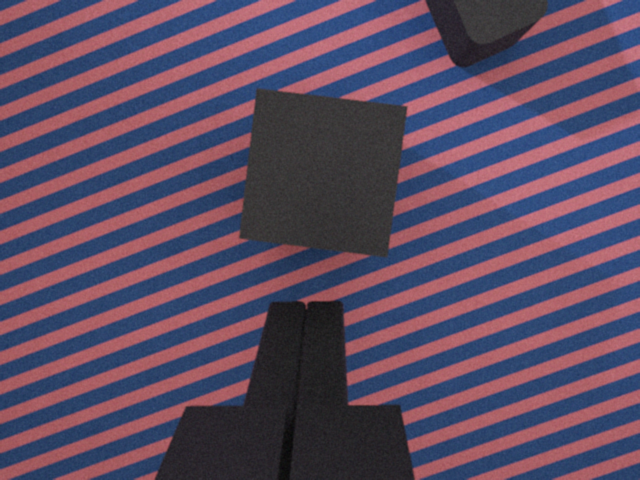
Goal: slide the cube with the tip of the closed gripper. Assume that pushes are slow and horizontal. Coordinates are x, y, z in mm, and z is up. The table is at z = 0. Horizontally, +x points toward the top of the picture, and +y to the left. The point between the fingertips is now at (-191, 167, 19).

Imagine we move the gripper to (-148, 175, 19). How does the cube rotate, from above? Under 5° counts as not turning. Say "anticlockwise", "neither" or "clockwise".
clockwise
